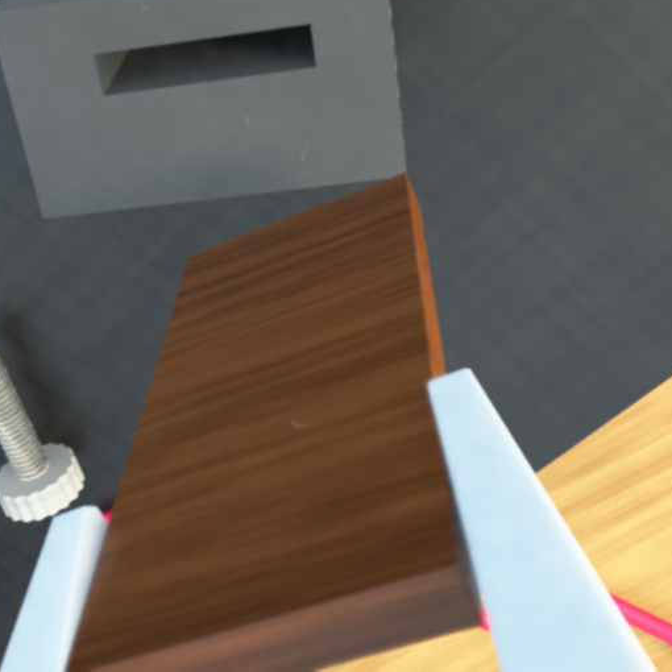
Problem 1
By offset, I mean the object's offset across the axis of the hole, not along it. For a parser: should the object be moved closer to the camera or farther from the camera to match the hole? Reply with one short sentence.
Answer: It should be moved closer to the camera.

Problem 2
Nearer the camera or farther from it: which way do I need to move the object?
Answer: Nearer the camera.

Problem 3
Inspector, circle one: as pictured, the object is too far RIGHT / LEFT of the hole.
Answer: Right

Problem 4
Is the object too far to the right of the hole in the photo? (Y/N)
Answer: Y

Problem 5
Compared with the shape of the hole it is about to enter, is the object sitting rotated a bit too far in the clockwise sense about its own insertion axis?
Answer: No

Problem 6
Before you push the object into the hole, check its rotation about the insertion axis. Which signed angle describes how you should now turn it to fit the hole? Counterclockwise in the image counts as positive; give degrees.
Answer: -15°

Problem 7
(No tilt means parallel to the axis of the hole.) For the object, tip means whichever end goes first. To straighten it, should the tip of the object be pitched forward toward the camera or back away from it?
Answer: The tip should be pitched forward toward the camera.

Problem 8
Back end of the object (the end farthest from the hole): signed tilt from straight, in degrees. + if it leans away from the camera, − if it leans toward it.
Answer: -4°
